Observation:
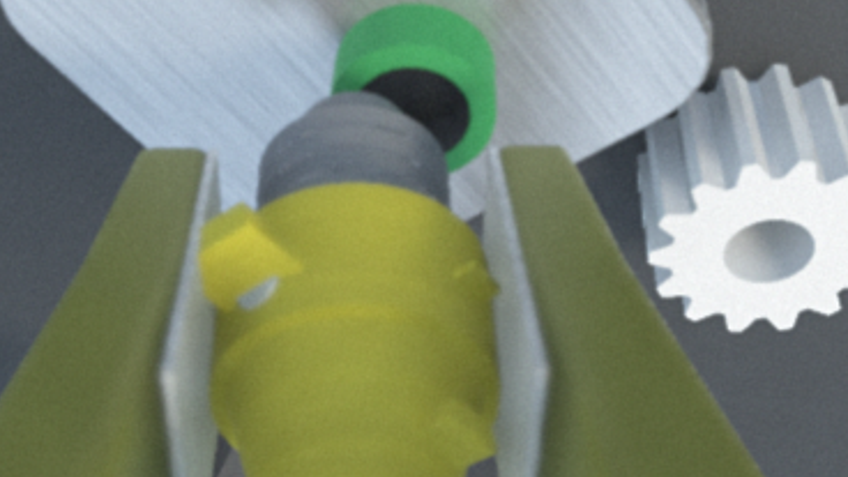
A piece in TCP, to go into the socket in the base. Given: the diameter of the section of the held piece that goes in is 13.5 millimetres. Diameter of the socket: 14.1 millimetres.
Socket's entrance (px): [411, 115]
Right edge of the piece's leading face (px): [408, 138]
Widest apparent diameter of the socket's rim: 119 px
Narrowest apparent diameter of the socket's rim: 95 px
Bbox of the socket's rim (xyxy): [352, 66, 471, 161]
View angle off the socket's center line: 37.3°
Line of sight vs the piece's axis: 40.2°
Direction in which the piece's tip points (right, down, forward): [0.00, -0.73, 0.69]
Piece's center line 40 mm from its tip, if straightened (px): [319, 402]
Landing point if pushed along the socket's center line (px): [355, 113]
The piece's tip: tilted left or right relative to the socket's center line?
Left
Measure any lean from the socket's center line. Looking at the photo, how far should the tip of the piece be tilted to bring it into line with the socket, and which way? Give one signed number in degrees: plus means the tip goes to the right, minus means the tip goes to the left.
4.9°
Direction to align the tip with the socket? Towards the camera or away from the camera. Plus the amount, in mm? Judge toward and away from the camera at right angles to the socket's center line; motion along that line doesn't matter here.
Towards, 0.4 mm
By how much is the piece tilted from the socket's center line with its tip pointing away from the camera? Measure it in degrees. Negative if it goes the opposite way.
-1.6
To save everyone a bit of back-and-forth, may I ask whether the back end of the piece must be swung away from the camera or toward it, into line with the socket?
Toward
